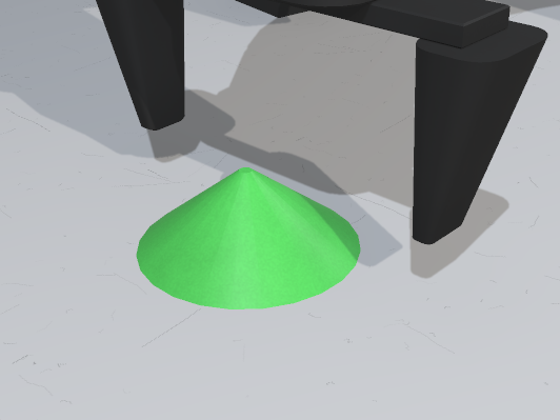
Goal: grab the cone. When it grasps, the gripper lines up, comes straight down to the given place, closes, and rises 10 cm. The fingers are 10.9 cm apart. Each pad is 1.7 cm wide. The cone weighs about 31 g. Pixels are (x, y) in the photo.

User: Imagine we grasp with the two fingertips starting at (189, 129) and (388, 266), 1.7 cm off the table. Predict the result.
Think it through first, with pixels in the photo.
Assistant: Way in: clear.
The fingers overlap it by 0.9 cm from their tips.
They meet a corner or a slope.
That's too steep for friction to hold.
Answer: It slips out of the fingers as they lift.
